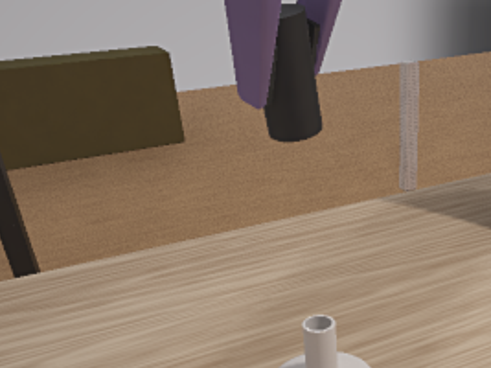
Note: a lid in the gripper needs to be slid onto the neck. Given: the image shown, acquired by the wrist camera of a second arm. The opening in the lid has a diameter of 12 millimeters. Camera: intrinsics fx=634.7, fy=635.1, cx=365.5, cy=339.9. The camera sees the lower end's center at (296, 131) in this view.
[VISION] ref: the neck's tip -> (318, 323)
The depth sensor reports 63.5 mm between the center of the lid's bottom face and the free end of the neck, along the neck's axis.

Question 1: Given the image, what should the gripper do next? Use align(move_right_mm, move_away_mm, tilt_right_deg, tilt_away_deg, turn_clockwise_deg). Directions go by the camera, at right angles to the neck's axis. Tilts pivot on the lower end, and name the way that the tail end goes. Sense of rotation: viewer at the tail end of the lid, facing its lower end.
align(2.4, 3.2, 5, 7, 0)

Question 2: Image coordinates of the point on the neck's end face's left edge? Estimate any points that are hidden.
(302, 324)

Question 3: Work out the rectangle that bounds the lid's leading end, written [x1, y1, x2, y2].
[269, 120, 322, 142]

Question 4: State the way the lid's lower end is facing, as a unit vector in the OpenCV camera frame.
[0.10, 0.76, 0.65]

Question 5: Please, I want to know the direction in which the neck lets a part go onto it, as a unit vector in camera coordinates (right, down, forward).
[0.02, 0.84, 0.55]

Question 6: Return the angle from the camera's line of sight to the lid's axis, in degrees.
69

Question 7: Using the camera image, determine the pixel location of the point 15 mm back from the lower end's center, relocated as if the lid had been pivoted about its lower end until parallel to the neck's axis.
(291, 72)

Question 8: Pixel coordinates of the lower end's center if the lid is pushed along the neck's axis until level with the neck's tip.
(311, 328)
